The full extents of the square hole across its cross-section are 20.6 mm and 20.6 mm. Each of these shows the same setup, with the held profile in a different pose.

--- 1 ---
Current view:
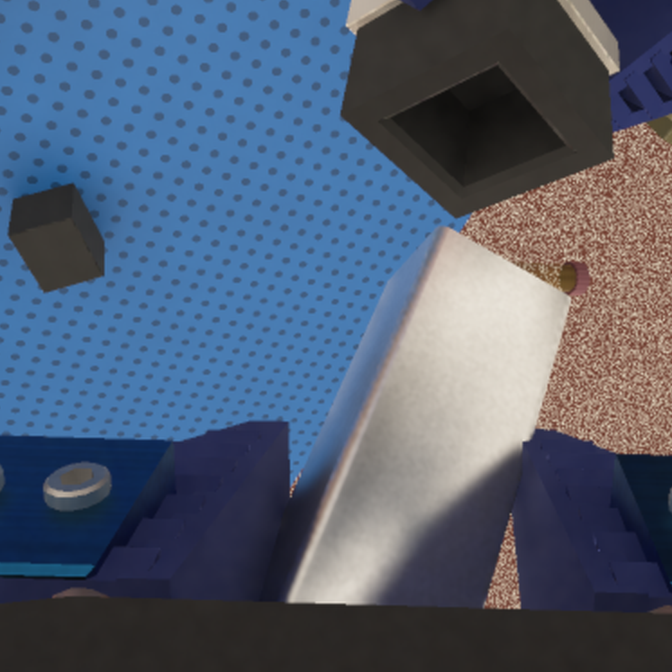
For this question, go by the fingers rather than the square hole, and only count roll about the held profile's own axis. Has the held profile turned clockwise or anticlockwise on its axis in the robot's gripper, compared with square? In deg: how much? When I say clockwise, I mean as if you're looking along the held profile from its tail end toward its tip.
Clockwise, 23.2 degrees
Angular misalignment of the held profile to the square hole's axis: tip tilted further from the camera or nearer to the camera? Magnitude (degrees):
Further, 1.0 degrees
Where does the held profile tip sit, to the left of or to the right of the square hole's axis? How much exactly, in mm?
Right, 1 mm
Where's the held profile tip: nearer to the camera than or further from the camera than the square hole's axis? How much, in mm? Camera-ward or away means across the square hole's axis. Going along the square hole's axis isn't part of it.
Nearer, 3 mm
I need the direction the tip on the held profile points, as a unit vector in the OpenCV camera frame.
[0.33, -0.76, 0.56]

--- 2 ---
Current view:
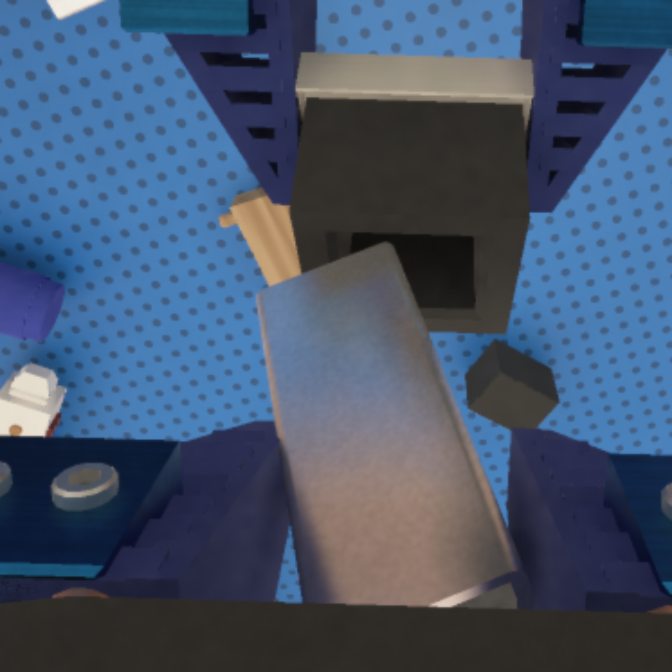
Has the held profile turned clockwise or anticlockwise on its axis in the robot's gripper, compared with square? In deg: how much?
Anticlockwise, 16.8 degrees
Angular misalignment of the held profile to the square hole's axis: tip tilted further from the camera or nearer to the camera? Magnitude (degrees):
Further, 20.7 degrees
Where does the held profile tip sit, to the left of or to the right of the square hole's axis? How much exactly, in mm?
Left, 9 mm
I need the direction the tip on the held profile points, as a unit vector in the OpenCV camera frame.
[-0.26, -0.56, 0.78]

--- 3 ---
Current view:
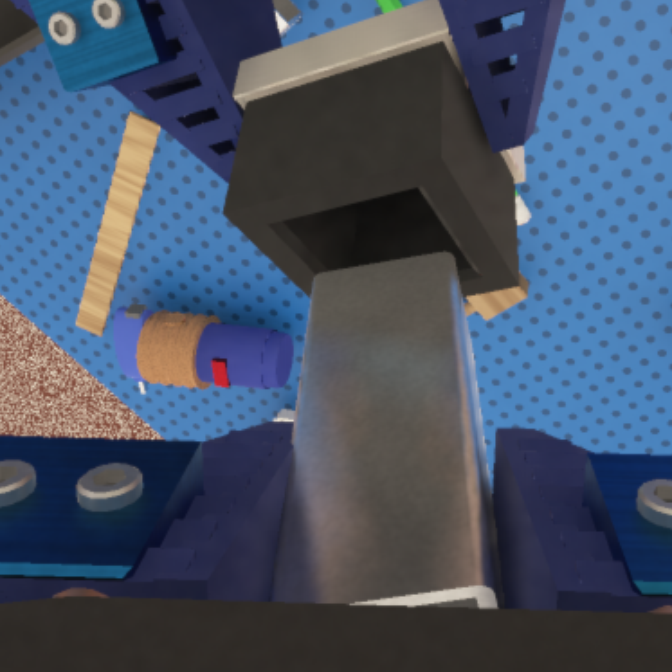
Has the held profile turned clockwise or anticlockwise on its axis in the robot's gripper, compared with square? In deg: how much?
Anticlockwise, 11.9 degrees
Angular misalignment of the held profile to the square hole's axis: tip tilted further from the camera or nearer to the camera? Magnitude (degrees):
Further, 21.8 degrees
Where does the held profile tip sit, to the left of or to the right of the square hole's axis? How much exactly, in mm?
Right, 3 mm
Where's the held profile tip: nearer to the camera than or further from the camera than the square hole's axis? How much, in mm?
Further, 6 mm
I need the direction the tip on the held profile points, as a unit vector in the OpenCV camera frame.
[-0.04, -0.55, 0.84]

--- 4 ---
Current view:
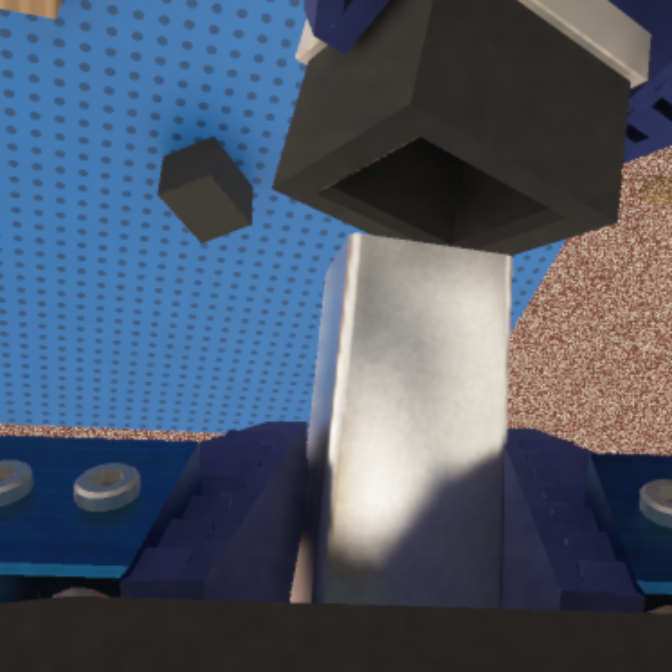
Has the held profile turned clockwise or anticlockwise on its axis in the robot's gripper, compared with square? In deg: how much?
Clockwise, 14.7 degrees
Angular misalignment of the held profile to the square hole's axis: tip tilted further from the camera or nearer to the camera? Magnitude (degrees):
Nearer, 5.1 degrees
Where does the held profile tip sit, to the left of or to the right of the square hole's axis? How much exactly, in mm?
Left, 1 mm
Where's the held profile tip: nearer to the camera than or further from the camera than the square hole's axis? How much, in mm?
Further, 3 mm
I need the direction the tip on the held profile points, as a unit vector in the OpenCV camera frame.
[0.06, -0.95, 0.31]

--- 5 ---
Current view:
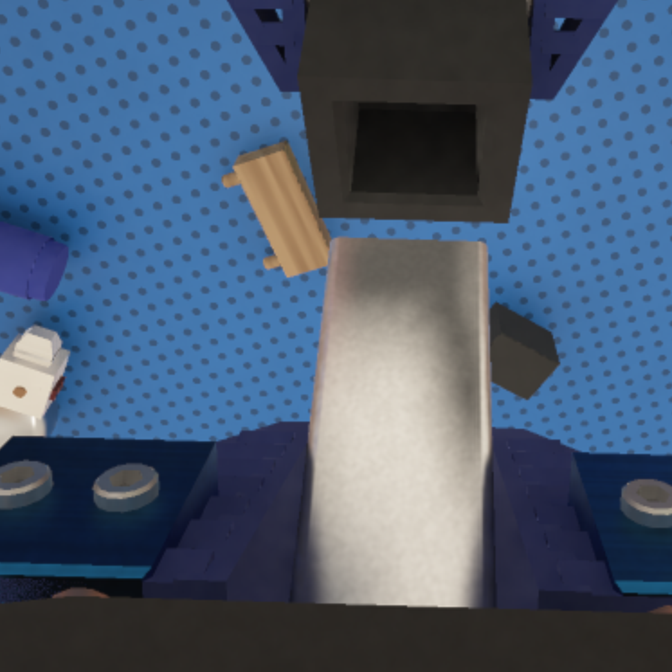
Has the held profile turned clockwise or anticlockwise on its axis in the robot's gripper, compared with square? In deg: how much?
0.0 degrees
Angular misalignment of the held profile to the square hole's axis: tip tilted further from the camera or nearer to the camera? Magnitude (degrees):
0.0 degrees
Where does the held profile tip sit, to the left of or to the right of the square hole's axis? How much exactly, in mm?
0 mm
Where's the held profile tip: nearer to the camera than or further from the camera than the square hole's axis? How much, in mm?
0 mm
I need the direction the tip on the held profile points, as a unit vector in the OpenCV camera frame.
[0.02, -0.82, 0.58]

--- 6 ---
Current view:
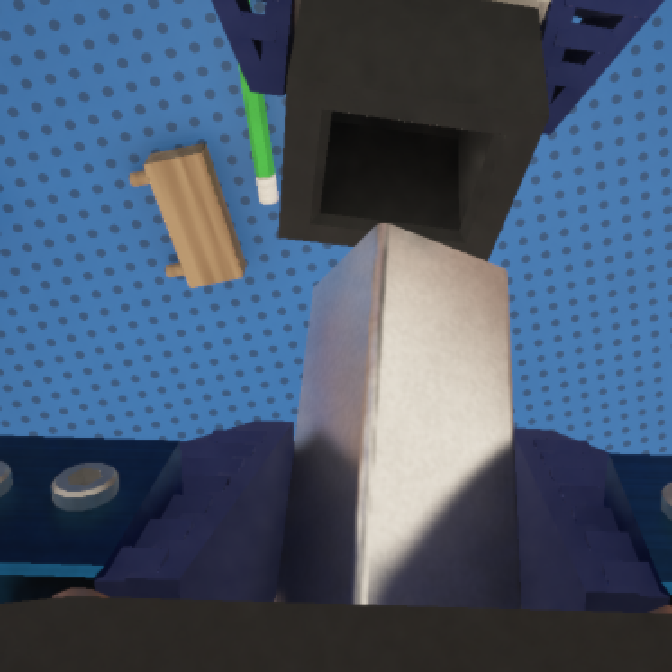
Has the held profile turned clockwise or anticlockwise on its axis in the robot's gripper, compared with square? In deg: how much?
Clockwise, 31.3 degrees
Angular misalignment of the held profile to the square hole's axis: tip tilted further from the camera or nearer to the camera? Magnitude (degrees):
Nearer, 1.6 degrees
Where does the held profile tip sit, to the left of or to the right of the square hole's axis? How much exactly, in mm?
Right, 2 mm
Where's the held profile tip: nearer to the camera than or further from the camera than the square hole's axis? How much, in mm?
Further, 8 mm
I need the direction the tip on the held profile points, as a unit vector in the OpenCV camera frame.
[0.02, -0.82, 0.58]

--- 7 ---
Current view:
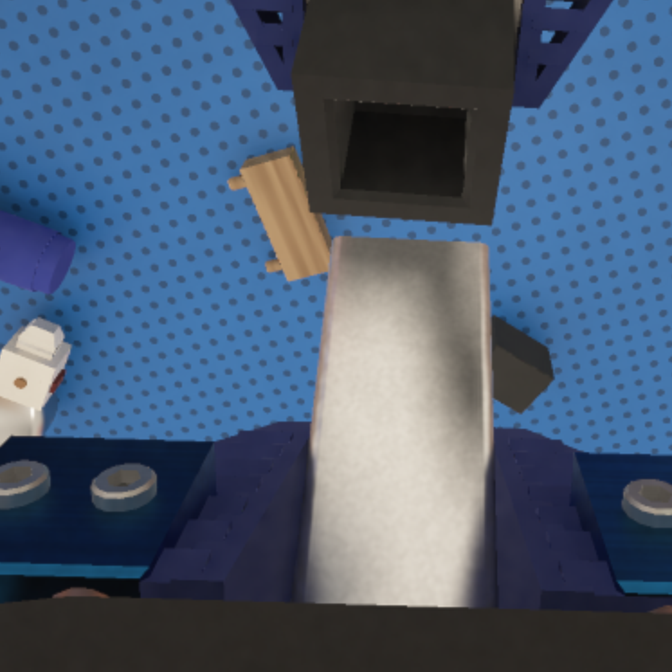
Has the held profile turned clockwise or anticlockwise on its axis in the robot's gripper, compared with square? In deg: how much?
Clockwise, 1.7 degrees
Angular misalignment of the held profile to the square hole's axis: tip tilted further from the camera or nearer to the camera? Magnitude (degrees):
Nearer, 1.0 degrees
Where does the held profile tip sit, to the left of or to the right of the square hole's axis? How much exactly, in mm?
Right, 3 mm
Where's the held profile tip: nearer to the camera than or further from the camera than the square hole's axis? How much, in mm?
Nearer, 4 mm
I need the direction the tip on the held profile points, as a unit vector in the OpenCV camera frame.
[0.02, -0.82, 0.58]

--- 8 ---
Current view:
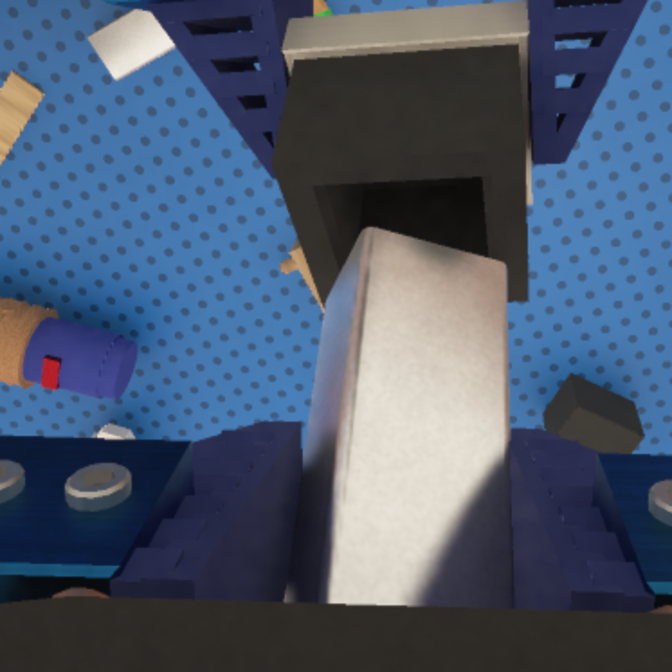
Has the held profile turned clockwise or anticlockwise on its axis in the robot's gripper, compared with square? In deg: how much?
Clockwise, 19.6 degrees
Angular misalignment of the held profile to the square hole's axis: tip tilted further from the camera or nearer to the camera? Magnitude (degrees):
Nearer, 1.7 degrees
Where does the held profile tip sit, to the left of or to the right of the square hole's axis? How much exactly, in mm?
0 mm
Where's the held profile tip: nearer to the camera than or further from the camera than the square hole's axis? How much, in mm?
Further, 3 mm
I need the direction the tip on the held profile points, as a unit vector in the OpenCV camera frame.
[0.04, -0.79, 0.62]
